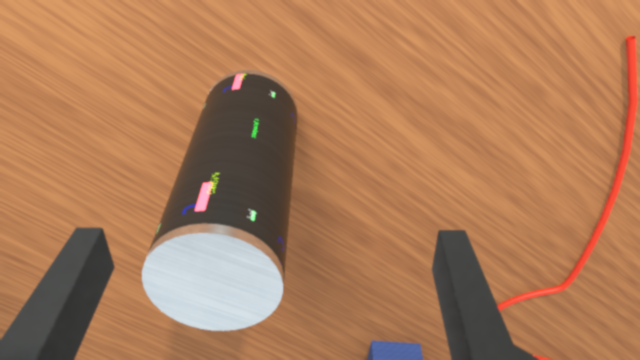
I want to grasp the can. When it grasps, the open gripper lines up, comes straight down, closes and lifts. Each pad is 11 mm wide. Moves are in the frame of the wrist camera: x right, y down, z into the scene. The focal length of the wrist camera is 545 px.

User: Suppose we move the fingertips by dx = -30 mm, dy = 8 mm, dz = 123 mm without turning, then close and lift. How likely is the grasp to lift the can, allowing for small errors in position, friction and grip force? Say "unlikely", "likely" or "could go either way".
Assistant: likely

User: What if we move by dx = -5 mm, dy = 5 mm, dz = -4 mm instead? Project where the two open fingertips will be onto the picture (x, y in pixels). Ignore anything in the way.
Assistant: (71, 278) and (411, 281)

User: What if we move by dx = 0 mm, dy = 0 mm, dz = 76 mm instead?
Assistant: (196, 220) and (387, 221)

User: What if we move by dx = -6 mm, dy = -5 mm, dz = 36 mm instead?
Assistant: (138, 212) and (381, 213)

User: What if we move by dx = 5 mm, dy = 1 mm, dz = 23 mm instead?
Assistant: (169, 239) and (437, 240)
